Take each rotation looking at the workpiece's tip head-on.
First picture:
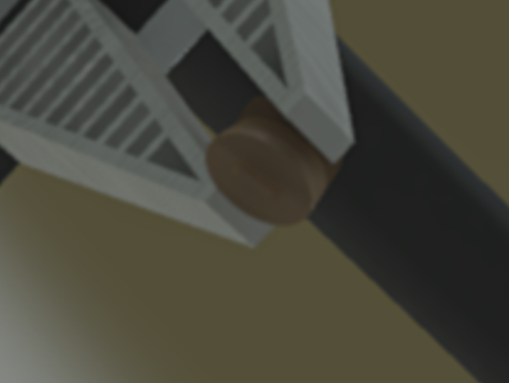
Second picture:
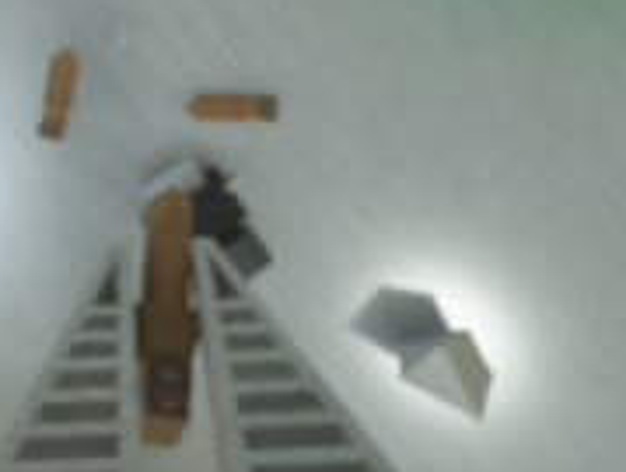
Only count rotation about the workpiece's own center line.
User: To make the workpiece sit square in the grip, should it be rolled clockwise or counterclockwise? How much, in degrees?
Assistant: Clockwise, 10 degrees

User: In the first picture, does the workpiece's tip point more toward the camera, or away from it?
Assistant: Toward
